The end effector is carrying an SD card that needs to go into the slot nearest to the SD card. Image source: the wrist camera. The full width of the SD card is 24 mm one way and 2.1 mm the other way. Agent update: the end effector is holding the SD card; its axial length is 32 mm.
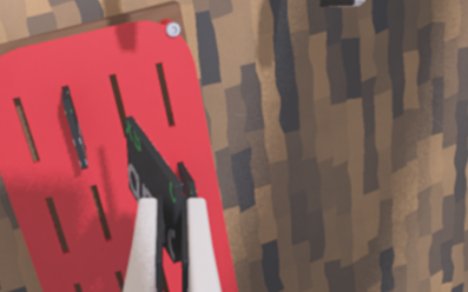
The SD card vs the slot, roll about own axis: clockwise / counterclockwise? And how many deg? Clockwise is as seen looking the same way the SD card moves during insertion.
7 degrees clockwise
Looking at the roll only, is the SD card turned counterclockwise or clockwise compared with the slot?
clockwise
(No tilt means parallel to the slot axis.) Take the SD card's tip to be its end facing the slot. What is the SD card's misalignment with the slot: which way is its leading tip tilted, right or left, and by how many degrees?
Left, 8 degrees
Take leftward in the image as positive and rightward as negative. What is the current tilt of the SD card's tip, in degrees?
8°
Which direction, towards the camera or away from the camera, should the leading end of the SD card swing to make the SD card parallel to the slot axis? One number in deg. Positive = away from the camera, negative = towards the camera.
17
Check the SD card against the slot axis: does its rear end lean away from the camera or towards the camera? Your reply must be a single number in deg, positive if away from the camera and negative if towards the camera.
17
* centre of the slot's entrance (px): (120, 107)
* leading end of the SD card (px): (130, 153)
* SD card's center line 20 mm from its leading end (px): (157, 195)
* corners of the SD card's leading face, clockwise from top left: (124, 116), (131, 115), (135, 186), (128, 187)
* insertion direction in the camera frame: [-0.20, -0.31, 0.93]
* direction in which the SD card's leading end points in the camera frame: [-0.41, -0.51, 0.76]
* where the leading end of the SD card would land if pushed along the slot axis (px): (115, 112)
